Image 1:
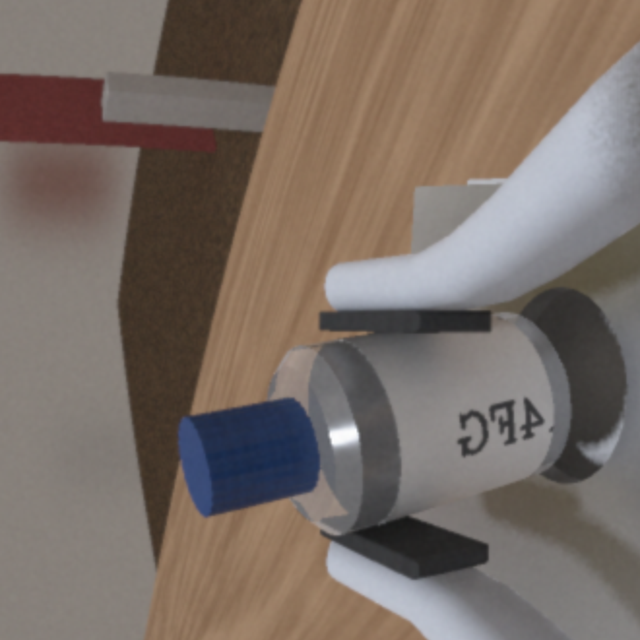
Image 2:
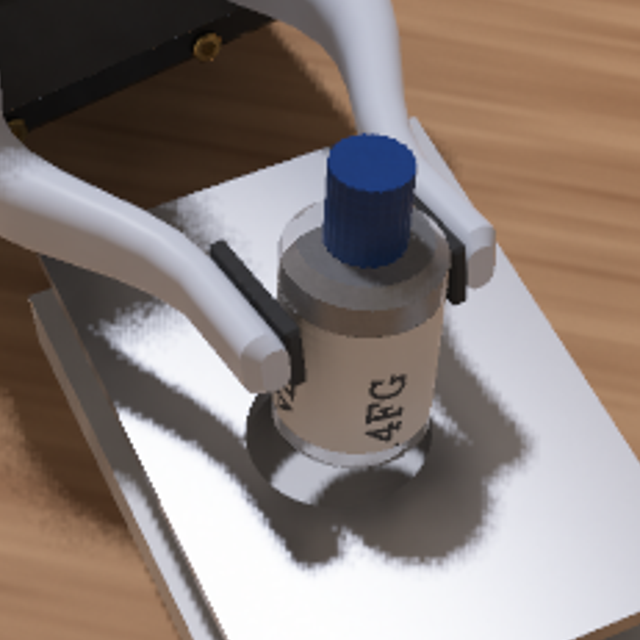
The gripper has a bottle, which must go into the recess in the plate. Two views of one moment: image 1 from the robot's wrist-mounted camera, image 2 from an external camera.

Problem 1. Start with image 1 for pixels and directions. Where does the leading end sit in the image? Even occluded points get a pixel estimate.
(524, 391)
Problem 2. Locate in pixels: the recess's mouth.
(558, 386)
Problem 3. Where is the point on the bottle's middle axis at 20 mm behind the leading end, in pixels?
(395, 422)
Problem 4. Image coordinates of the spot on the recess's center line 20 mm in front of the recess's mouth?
(427, 393)
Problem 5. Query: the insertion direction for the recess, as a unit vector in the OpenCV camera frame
[0.90, 0.00, 0.44]
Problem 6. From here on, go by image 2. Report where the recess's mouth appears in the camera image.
(338, 429)
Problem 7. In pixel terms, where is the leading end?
(350, 419)
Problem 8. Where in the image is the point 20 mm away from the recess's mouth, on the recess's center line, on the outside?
(335, 339)
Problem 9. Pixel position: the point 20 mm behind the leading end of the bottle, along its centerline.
(359, 312)
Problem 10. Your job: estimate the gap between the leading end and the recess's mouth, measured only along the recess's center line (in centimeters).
0.4
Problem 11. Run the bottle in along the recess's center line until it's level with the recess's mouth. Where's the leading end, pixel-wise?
(350, 437)
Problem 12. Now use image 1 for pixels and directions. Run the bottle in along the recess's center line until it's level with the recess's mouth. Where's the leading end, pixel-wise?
(549, 390)
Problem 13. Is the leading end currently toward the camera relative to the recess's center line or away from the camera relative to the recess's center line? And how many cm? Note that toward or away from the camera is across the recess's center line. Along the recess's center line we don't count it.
0.2 cm away
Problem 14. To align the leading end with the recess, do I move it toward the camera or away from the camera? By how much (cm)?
0.2 cm toward
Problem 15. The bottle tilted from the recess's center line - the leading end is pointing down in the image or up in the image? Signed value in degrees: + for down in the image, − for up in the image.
-8.0
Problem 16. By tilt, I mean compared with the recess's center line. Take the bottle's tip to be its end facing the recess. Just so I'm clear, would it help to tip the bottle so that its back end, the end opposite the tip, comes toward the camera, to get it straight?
No
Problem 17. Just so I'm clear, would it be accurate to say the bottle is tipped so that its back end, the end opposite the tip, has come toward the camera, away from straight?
Yes
